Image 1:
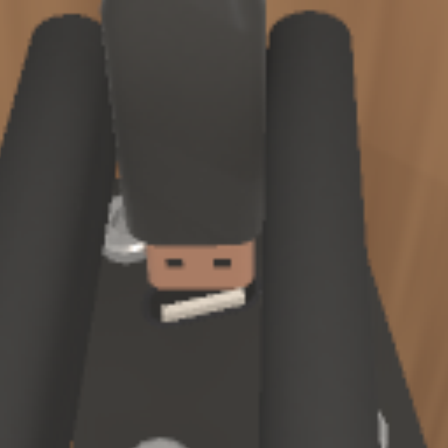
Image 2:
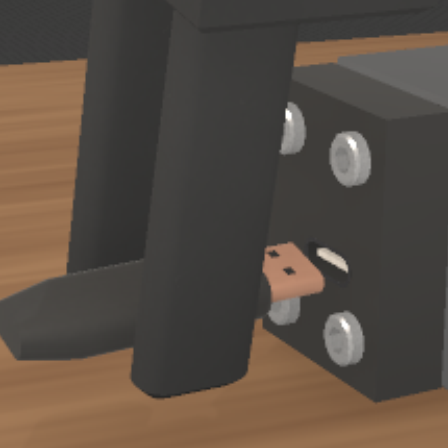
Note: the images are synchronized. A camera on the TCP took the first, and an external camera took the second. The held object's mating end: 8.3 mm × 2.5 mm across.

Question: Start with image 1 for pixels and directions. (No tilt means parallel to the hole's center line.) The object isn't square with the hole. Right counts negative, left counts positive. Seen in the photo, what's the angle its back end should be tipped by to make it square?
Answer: 2°
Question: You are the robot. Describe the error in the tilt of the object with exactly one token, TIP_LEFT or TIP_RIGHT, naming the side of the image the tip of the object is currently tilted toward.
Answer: TIP_LEFT
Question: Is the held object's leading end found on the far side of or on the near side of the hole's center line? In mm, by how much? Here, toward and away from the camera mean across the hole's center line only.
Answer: Far side, 0.2 mm
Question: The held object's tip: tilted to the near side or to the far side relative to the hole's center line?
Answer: Near side
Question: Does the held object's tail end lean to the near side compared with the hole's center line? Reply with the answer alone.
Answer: No
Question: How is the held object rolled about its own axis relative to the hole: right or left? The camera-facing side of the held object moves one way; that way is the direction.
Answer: Left
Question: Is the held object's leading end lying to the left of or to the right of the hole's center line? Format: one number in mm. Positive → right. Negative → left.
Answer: 0.1
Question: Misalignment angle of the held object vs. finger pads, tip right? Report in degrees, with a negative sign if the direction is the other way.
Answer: -1
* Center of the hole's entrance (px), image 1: (202, 296)
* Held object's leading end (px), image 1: (201, 275)
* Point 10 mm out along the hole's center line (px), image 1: (194, 220)
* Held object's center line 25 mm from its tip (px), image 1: (185, 41)
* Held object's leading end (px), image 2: (307, 266)
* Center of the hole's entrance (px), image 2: (327, 261)
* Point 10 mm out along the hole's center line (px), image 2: (247, 275)
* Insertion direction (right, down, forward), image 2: [0.85, -0.10, 0.52]
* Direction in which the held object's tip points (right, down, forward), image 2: [0.87, -0.14, 0.48]
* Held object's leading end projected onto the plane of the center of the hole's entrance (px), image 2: (326, 263)
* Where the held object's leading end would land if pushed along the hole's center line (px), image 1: (203, 293)
